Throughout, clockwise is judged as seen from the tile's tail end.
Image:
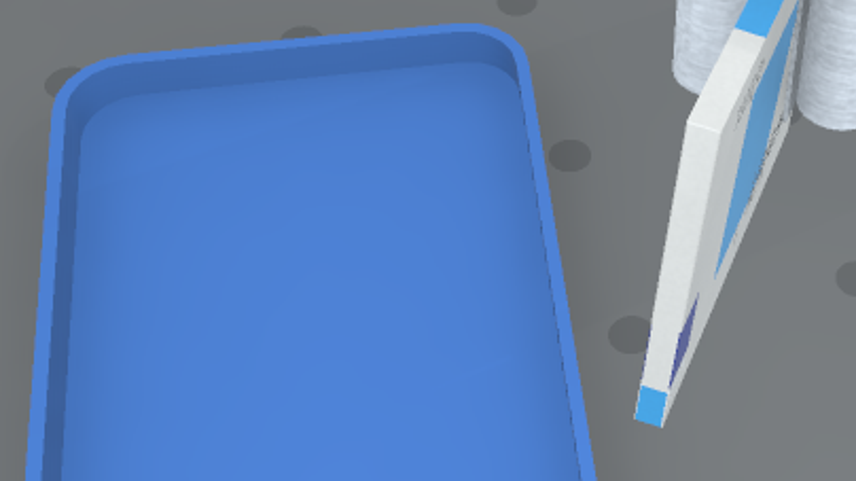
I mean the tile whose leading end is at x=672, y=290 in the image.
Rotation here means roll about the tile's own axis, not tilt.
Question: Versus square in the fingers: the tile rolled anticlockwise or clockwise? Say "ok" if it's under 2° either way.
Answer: Anticlockwise
